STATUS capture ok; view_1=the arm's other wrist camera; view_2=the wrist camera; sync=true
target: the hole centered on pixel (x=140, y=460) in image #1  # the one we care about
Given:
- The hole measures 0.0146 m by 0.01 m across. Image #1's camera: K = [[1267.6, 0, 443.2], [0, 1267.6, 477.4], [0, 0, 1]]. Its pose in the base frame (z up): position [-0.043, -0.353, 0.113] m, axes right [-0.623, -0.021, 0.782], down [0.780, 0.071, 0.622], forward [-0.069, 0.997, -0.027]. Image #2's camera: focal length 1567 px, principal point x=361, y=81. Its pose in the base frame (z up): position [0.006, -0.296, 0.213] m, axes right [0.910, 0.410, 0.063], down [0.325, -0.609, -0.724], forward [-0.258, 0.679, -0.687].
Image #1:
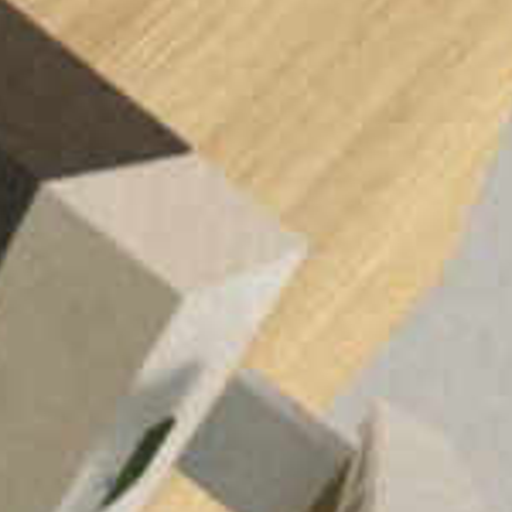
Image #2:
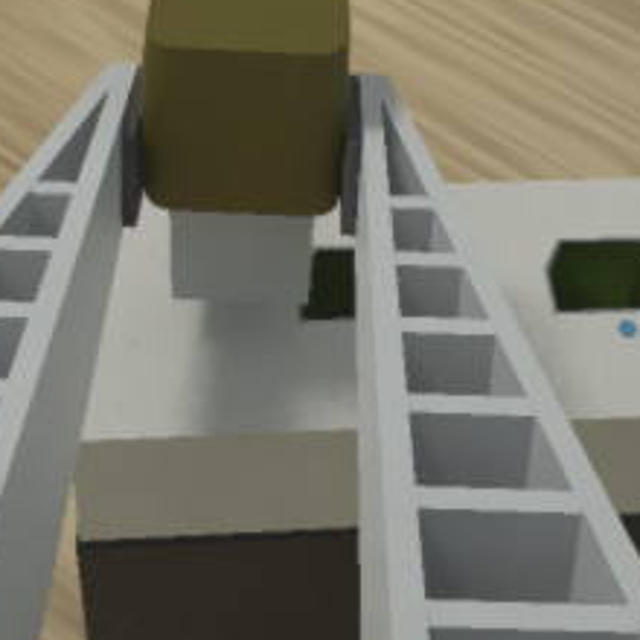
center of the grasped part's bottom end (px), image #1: x=218, y=412
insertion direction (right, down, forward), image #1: [-0.78, -0.62, 0.03]
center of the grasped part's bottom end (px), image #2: x=242, y=267
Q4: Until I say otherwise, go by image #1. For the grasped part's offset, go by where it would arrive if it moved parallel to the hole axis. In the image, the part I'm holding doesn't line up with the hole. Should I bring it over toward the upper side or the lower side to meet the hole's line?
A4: lower
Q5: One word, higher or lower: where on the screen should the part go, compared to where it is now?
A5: lower
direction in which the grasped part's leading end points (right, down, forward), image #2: [-0.07, 0.72, 0.69]
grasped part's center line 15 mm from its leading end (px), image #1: x=313, y=489
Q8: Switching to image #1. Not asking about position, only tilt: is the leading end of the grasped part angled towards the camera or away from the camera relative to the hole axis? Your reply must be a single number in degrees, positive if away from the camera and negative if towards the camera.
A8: 0
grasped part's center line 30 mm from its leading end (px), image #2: x=247, y=62
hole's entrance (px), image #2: x=364, y=282
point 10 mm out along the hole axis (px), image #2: x=370, y=223
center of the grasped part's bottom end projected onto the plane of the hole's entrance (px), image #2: x=241, y=299
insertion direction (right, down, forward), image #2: [-0.06, 0.72, 0.69]
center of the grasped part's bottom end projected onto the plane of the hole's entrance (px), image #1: x=183, y=384
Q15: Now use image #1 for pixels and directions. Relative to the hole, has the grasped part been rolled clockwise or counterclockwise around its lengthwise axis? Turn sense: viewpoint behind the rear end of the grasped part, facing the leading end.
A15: clockwise
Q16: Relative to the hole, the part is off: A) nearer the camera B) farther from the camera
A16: A
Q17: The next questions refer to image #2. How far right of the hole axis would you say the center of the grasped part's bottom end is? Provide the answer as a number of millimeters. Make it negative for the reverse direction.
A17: -13
